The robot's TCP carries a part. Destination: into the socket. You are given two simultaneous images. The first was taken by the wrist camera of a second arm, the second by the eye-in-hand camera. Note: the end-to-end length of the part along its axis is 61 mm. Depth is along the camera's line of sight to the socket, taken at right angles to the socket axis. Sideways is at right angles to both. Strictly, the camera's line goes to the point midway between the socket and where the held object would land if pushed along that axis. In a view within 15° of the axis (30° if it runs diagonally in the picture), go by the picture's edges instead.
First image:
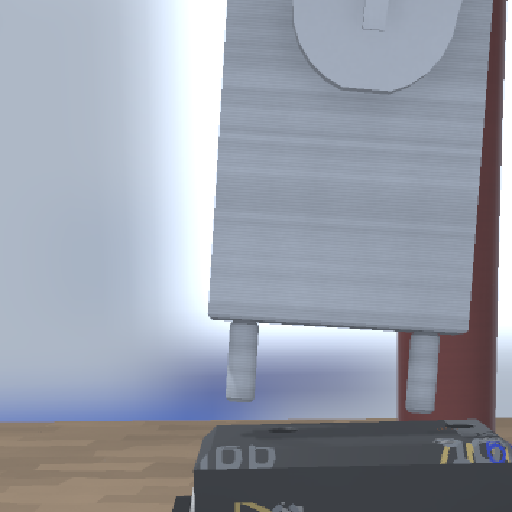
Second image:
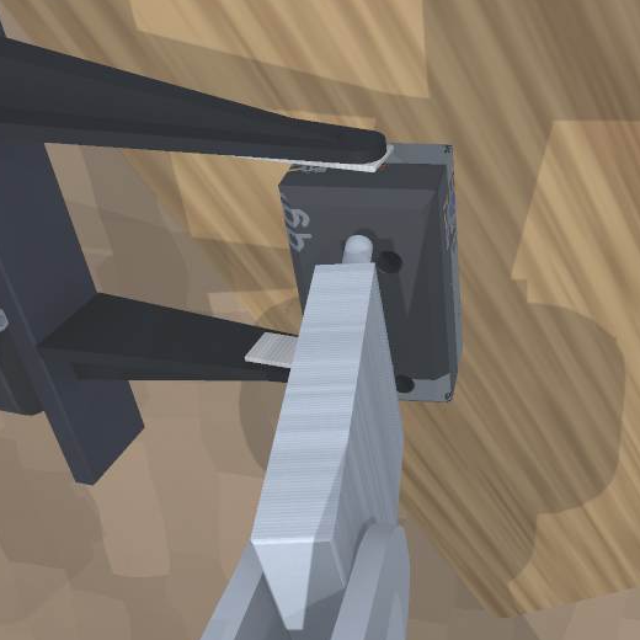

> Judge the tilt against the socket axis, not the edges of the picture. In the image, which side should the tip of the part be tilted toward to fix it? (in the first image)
Right
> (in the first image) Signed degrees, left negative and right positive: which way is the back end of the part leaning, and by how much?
+5°
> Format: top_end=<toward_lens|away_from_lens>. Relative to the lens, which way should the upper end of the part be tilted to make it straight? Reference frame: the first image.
top_end=toward_lens
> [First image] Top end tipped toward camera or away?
away
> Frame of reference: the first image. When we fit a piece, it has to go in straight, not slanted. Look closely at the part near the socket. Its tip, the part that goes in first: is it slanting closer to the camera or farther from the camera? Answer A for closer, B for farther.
A
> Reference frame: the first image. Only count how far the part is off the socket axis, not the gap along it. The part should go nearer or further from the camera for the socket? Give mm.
Further, 3.6 mm.
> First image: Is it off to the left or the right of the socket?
left
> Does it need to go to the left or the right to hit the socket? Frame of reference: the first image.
right
